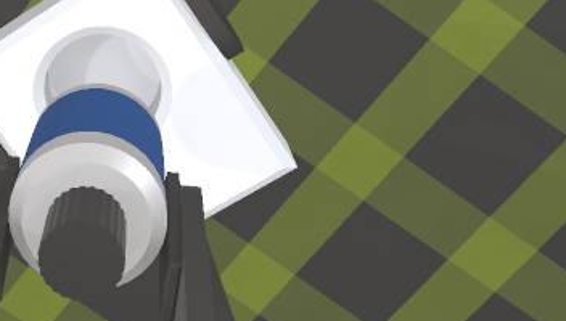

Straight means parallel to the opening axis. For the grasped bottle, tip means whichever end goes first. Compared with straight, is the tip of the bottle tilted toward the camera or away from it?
The tip is tilted 3° away from the camera.
